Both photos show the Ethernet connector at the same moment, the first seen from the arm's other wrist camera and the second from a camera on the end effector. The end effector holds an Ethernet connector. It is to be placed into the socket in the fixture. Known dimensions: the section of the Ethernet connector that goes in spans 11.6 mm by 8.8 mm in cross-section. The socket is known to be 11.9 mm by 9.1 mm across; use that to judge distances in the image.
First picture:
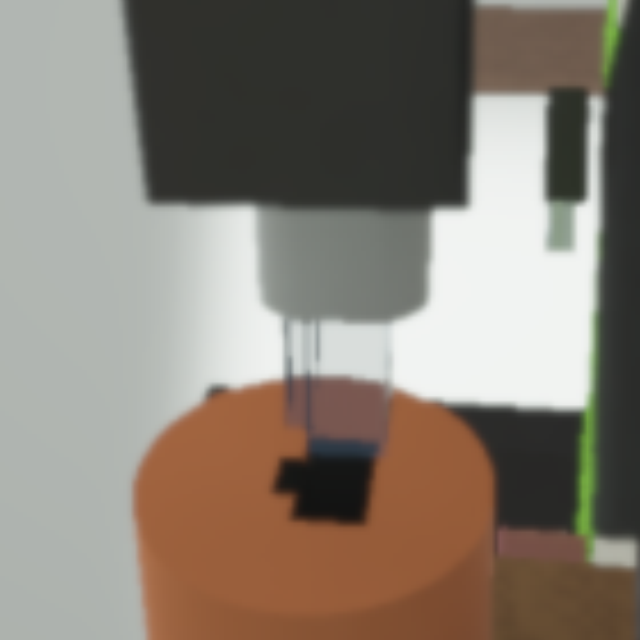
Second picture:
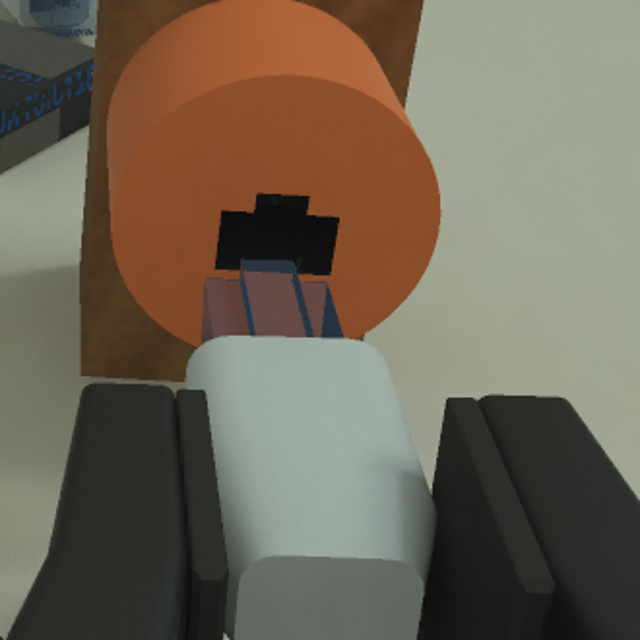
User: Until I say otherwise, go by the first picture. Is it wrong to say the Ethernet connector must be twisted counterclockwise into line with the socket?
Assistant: Yes
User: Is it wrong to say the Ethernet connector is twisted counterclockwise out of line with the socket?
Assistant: No
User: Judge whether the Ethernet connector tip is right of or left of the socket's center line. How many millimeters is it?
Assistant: 1.6 mm right
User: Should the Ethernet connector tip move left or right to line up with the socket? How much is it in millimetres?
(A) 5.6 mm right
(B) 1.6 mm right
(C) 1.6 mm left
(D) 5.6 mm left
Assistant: C
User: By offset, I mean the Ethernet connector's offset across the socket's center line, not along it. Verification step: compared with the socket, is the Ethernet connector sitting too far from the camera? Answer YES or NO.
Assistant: NO
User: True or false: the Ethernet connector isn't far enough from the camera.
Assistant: True
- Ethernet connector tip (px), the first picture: (352, 414)
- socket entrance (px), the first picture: (335, 479)
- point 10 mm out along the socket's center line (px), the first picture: (333, 390)
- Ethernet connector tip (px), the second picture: (262, 307)
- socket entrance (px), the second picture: (276, 243)
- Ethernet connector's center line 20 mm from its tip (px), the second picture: (290, 437)
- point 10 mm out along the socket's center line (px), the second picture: (290, 295)
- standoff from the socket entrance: 9.3 mm
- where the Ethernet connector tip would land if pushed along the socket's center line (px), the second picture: (251, 259)
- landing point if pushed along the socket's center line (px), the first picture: (354, 497)
